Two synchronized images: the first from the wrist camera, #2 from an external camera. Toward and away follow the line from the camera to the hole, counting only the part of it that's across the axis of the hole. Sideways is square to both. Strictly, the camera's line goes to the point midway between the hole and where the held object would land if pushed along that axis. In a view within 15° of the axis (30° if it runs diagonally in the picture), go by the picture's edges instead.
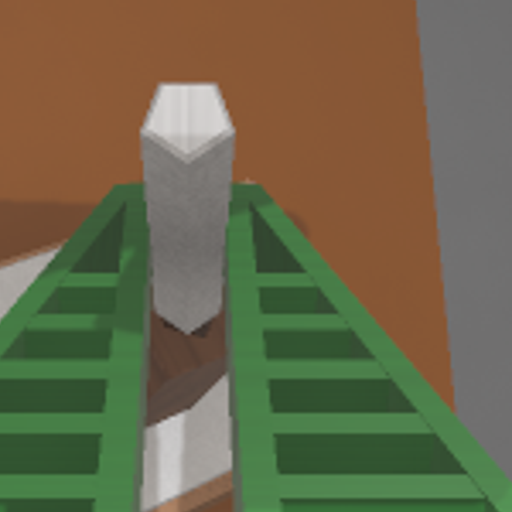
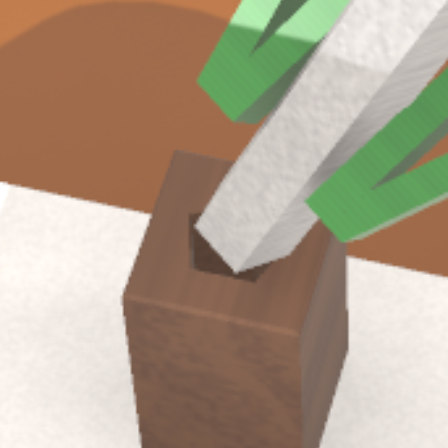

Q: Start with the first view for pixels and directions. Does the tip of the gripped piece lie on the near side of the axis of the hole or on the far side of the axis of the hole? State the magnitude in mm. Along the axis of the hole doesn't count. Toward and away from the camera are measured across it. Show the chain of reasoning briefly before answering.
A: The first view: tip at (187, 303), hole at (187, 306)
The second view: tip at (242, 229), hole at (235, 238)
Let g be the gap along the axis, d the offset away from the first view's camera, and s the offset to the right in the first view
s ≈ -0.3 mm
In the first view it looks 0.4 mm out along the axis: 0.54 g + 0.84 d = 0.4
In the second view it looks 0.7 mm across the axis (right is positive): -1.0 d - 0.09 s = 0.7
Solving: g = 1.8 mm, d = -0.7 mm
So: near side, 0.7 mm
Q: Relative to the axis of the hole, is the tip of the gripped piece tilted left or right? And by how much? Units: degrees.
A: right, 12 degrees
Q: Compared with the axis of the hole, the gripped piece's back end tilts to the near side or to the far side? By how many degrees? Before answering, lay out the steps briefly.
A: Tip at (187, 303)
50 mm back along its center line: (187, 150)
If it were straight, that would be at (346, 117)
The difference has a component of 105.4 px to the near side
At about 6.85 px/mm, that's 105.4 / 6.85 = 15.4 mm
Its back end leans asin(15.4 / 50) = 18° that way, so its tip points to the far side
So: near side, 18 degrees
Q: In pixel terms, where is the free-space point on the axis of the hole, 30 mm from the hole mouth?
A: (270, 208)
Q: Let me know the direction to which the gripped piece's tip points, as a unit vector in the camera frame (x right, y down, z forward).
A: [0.00, 0.36, 0.93]
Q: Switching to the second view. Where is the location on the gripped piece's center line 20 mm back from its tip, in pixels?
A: (310, 138)
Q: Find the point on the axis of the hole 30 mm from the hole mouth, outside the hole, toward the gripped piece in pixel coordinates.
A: (222, 41)
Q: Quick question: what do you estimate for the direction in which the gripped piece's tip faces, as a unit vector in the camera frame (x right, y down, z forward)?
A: [-0.25, 0.43, 0.87]
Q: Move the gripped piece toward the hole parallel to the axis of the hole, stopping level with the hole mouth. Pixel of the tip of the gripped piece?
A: (243, 239)
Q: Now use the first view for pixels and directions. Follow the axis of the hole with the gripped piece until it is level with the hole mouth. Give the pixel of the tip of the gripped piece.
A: (183, 308)
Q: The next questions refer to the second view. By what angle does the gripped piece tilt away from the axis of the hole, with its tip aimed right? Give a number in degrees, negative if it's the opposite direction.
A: -19
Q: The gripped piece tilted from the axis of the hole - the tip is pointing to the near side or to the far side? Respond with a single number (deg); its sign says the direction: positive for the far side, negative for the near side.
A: 11
